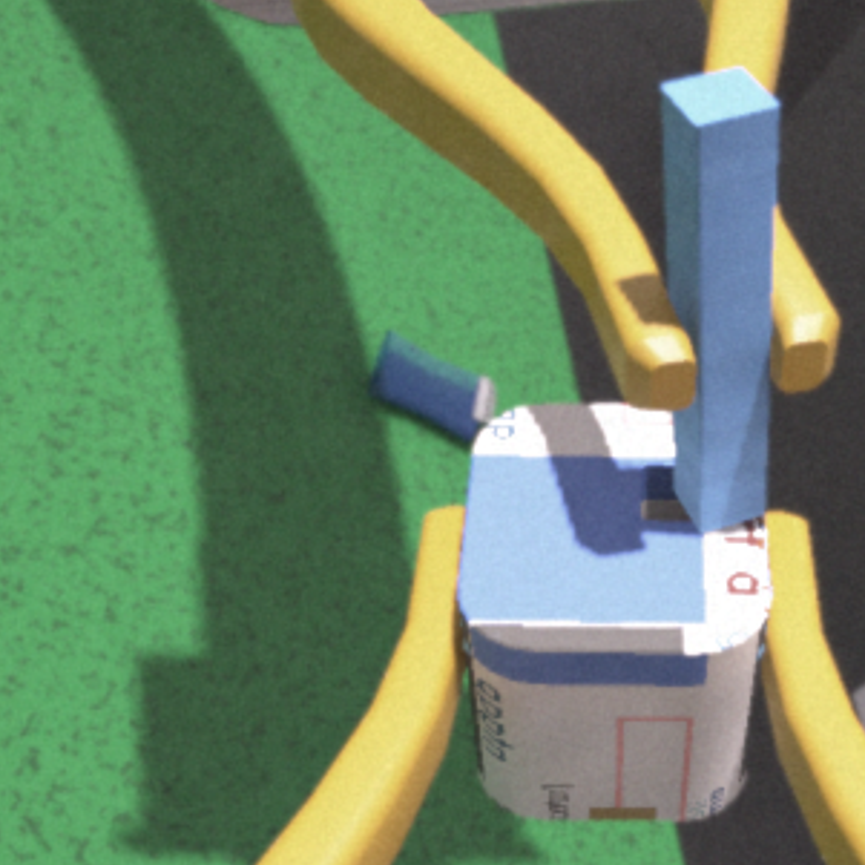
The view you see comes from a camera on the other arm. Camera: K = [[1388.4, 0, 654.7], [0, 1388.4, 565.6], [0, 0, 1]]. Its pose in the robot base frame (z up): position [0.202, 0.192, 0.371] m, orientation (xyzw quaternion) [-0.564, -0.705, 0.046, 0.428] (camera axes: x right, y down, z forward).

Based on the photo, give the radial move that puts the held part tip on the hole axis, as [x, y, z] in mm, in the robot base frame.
[-1.7, -3.2, -2.0]

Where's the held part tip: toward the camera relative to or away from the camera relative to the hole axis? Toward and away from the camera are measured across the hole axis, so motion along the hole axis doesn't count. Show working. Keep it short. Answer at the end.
Leading end at (719, 501), hole at (680, 492)
Gap along the axis ≈ 0.5 mm
Pushed straight in, it lands at (719, 505)
Its miss has a component of 9.4 px toward the camera
Scale that way ≈ 7.01 px/mm
Offset = 9.4 / 7.01 = 1.3 mm
=> toward

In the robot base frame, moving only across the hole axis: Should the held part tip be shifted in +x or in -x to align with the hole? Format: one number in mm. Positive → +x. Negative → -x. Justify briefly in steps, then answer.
Move right ≈ -4.0 mm, along [0.08, 0.85, 0.52]
Move away from the camera ≈ 1.3 mm, along [-1.00, 0.08, 0.02]
x: -4.0 × 0.08 + 1.3 × -1.0 = -1.6 mm
=> -1.6

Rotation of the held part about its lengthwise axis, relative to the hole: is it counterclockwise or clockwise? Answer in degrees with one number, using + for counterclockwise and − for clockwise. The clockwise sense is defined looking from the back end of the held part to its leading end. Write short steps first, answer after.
Across its leading end, its midline runs from (687, 511) to (751, 491)
Matched to the hole, that would run from (684, 502) to (754, 500)
So it's rolled about 22° counterclockwise
=> 22

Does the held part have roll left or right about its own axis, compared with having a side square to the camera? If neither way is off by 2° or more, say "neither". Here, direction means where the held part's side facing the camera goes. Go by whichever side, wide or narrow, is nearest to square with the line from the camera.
right

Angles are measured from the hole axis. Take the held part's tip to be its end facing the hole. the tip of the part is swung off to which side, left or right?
right

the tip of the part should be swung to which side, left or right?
left

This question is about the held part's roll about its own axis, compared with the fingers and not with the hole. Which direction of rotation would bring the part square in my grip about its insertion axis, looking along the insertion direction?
Clockwise

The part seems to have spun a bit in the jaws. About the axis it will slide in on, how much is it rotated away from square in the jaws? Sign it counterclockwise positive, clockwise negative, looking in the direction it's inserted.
7°

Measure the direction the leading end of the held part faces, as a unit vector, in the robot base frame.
[0.05, 0.58, -0.82]
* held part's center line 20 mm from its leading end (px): (719, 339)
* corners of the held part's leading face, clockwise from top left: (673, 489), (736, 470), (766, 513), (701, 534)
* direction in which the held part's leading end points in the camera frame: [0.03, 0.69, 0.72]
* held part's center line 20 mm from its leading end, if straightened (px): (734, 343)
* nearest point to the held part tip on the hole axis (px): (680, 489)
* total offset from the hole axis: 4.2 mm
